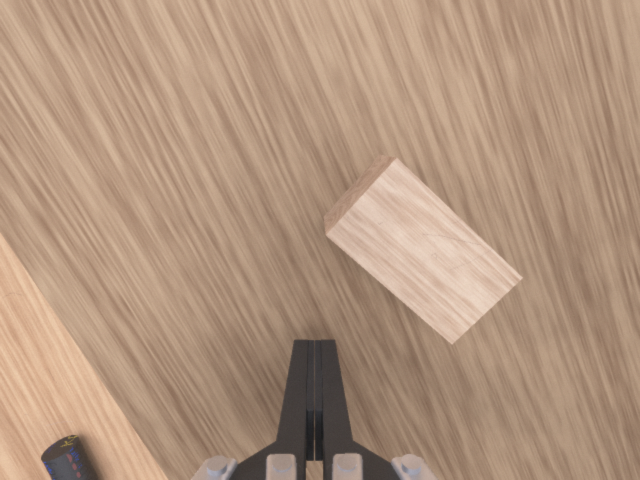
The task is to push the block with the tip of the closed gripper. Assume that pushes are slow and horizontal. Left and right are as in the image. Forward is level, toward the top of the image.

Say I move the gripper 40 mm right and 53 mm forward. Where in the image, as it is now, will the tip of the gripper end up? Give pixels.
(422, 229)

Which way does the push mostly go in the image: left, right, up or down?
up

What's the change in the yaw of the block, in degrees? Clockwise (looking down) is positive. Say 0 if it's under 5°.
32
